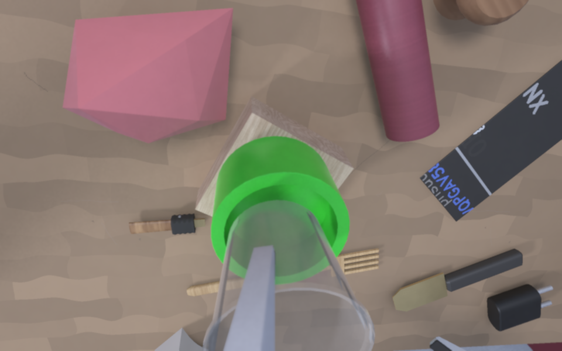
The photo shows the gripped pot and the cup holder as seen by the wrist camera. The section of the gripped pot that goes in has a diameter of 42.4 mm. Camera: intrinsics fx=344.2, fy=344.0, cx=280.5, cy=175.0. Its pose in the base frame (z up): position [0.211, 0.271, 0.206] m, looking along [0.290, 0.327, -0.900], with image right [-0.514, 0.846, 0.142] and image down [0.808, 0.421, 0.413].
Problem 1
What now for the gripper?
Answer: It's lined up and straight, so slide it straight in.

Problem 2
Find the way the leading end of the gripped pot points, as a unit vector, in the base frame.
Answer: [-0.08, 0.00, -1.00]

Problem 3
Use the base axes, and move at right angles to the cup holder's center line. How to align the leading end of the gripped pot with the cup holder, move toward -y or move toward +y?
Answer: +y

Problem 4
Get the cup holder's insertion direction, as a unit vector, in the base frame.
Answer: [-0.07, 0.00, -1.00]

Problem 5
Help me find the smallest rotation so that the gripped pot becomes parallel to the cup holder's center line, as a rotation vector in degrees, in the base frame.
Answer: [0, 0, 0]
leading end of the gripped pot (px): (275, 239)
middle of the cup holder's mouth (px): (281, 234)
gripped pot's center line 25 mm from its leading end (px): (281, 280)
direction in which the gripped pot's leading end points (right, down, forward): [-0.10, -0.48, 0.87]
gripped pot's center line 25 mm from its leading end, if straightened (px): (281, 280)
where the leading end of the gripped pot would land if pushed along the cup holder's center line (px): (274, 229)
